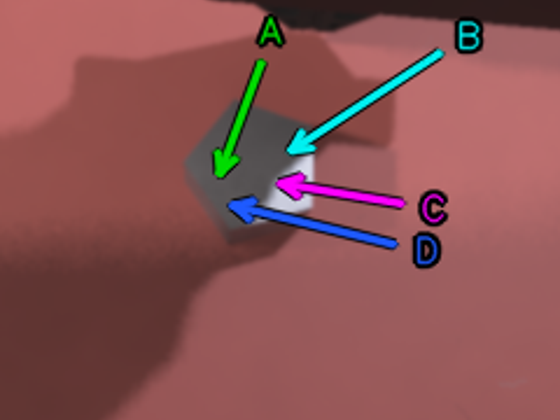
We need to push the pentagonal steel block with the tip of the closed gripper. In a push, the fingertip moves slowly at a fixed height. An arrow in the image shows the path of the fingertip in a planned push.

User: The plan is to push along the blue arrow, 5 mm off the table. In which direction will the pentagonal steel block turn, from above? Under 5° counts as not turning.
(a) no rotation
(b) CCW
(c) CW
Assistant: c
